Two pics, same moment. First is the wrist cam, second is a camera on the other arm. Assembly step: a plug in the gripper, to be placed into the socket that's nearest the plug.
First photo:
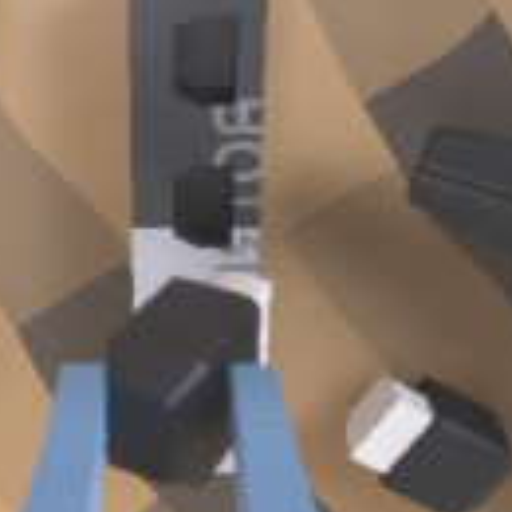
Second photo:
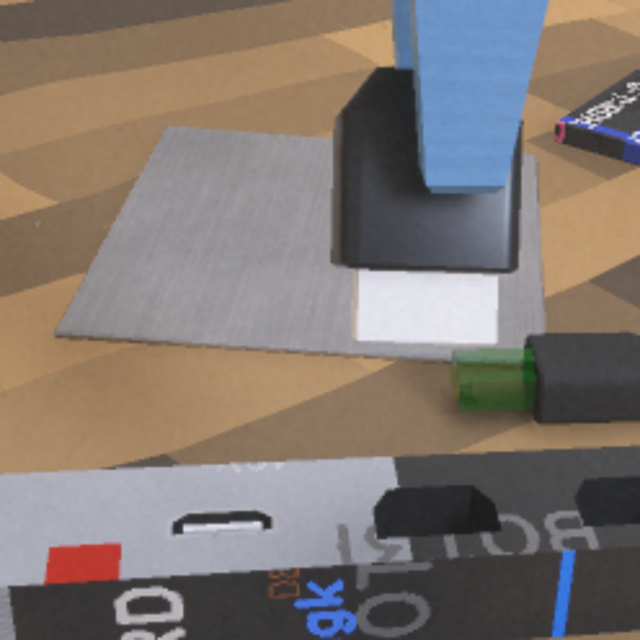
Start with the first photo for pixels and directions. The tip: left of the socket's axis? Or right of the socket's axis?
Right
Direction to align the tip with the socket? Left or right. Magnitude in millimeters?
3.9 mm left
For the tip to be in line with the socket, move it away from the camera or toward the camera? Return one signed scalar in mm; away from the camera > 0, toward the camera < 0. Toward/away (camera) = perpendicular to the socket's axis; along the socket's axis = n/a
-4.7
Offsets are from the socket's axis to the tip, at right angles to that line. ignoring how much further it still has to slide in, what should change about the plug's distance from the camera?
make it closer
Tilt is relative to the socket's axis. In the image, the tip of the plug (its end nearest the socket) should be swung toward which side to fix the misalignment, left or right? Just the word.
left
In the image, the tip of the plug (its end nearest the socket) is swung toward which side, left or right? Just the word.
right
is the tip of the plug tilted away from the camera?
yes
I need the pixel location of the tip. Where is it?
(236, 319)
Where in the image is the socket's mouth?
(203, 207)
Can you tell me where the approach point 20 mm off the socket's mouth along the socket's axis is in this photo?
(208, 259)
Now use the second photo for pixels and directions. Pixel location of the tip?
(421, 341)
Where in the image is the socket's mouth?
(435, 510)
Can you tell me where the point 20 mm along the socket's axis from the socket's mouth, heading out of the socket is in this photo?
(442, 401)
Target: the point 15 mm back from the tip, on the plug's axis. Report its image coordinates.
(424, 232)
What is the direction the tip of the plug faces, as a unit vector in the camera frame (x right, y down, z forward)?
[-0.03, 1.00, 0.07]
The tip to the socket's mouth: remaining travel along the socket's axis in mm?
33.1 mm
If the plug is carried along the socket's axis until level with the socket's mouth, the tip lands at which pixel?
(411, 530)
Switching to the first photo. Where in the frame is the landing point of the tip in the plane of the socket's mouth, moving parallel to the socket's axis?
(225, 225)
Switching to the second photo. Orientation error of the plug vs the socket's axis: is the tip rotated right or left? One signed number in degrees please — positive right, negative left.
+1.8
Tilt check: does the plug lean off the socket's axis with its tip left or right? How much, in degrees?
1.8 degrees right
